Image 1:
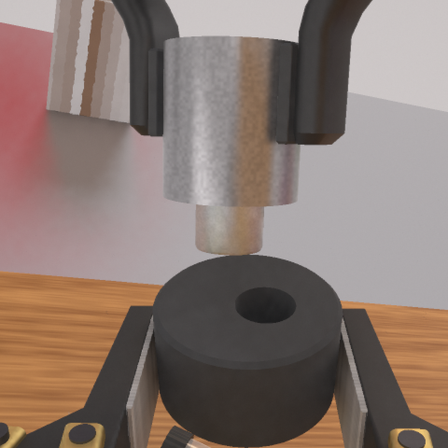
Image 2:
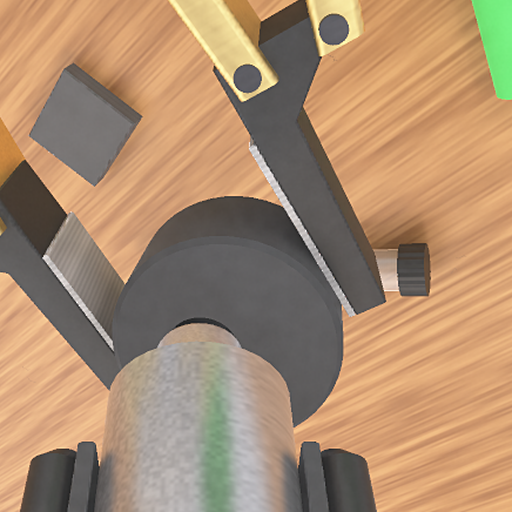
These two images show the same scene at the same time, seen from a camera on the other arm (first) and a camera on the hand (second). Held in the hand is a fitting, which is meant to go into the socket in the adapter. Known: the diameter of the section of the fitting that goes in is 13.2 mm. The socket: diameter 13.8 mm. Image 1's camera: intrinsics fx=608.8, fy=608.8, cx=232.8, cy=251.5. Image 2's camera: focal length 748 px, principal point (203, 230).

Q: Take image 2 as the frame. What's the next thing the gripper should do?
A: Swing the fitting's rear end 12° left and 15° towards the camera, pivoting on its leading end. Shift the fitting 12 mm away from the camera. Then slide it straight in.
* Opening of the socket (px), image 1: (265, 304)
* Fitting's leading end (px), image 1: (228, 248)
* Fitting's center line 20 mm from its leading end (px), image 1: (231, 144)
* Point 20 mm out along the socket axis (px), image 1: (267, 226)
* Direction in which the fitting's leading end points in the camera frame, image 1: [-0.03, 0.98, 0.22]
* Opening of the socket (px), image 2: (202, 351)
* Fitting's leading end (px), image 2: (199, 352)
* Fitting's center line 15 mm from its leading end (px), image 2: (198, 433)
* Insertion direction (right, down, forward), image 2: [0.15, -0.35, 0.92]
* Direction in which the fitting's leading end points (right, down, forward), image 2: [0.00, -0.61, 0.79]
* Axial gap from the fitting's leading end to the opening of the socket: 20 mm
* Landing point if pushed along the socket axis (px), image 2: (216, 296)
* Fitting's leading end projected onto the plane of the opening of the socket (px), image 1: (229, 327)

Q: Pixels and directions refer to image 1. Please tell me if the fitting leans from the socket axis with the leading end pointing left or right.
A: Left

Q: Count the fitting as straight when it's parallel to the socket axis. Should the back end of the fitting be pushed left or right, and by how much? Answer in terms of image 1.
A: Left, 2°
